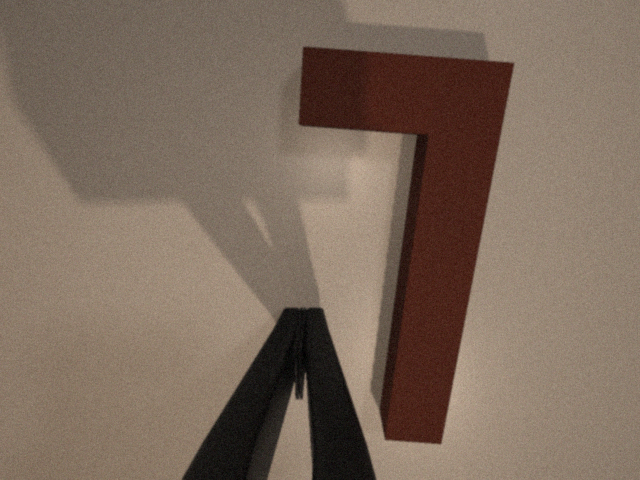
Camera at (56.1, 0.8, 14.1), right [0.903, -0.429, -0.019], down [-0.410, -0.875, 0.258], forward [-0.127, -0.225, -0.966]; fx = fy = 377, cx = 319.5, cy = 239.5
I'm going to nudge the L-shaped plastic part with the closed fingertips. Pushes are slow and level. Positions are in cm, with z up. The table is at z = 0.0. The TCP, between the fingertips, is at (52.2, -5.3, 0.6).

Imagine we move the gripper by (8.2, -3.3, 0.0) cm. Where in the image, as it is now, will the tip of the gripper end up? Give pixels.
(530, 317)

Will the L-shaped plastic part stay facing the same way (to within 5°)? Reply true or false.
false
